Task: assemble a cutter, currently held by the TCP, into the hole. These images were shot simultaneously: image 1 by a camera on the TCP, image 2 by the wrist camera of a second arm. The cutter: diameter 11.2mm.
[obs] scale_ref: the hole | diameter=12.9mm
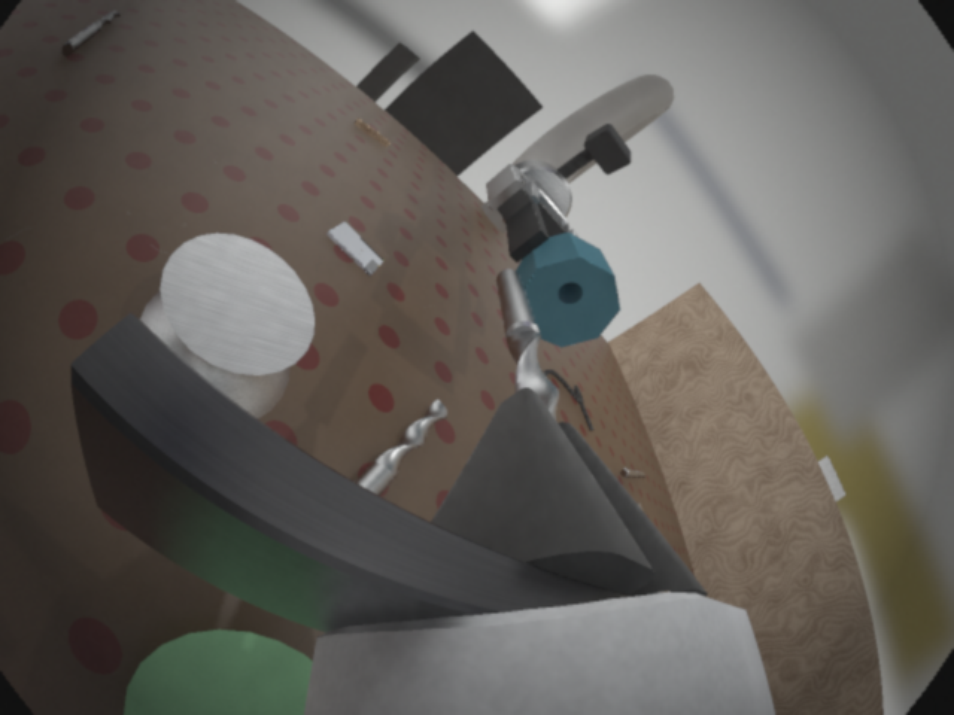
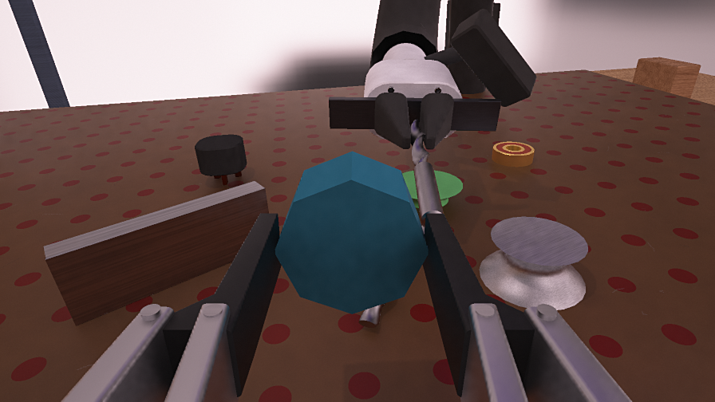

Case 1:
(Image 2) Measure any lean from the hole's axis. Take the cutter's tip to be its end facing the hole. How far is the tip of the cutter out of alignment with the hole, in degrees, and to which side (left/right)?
4 degrees, left
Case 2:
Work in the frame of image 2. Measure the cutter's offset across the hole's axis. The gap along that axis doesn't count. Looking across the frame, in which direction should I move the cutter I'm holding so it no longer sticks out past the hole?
To the left.
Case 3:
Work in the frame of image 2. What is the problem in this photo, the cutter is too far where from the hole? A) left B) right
B
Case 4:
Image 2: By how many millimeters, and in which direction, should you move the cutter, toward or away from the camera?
21.5 mm toward the camera
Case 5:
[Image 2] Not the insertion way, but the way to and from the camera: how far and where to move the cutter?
21.5 mm closer to the camera
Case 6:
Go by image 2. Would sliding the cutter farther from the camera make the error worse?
Yes
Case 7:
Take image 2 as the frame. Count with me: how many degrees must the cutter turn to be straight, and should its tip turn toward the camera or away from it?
8 degrees, toward the camera.
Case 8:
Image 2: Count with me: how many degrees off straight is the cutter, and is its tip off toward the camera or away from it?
8 degrees, away from the camera.
